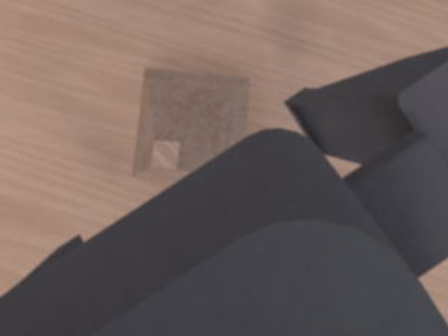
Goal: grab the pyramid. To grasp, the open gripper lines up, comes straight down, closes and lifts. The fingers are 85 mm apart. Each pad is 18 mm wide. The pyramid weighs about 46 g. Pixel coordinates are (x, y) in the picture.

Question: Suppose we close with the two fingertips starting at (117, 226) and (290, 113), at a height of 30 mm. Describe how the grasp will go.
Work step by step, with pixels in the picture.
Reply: Way in: clear.
The fingers overlap it by 38 mm from their tips.
They meet a corner or a slope.
That's too steep for friction to hold.
Answer: It slips out as the fingers close.
